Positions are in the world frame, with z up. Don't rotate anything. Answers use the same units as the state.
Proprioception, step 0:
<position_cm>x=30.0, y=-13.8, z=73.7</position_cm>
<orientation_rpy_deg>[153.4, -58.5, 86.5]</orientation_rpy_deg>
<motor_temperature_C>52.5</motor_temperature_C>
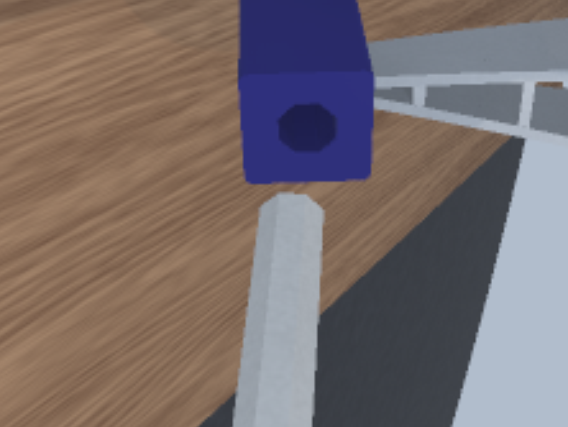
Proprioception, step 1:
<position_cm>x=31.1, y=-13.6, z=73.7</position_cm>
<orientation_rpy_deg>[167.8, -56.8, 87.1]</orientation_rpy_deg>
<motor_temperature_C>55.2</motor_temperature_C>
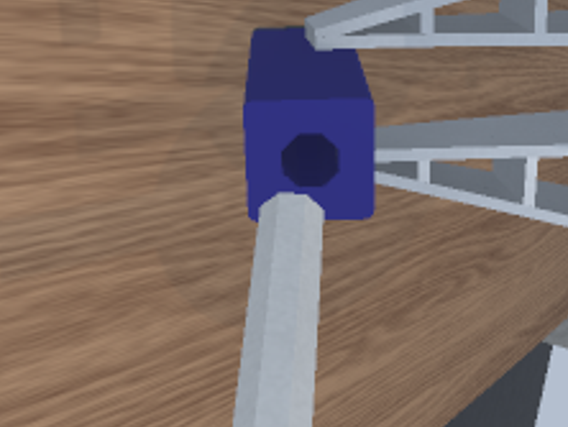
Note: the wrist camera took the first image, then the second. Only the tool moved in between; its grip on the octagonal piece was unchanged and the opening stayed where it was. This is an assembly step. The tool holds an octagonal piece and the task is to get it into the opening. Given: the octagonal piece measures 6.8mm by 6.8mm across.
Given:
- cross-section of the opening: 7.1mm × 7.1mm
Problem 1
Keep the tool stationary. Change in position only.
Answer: x=0.0, y=0.0, z=0.0
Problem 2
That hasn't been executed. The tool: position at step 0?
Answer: x=30.0, y=-13.8, z=73.7
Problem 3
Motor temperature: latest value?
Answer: 55.2 C
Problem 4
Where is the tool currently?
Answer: x=31.1, y=-13.6, z=73.7
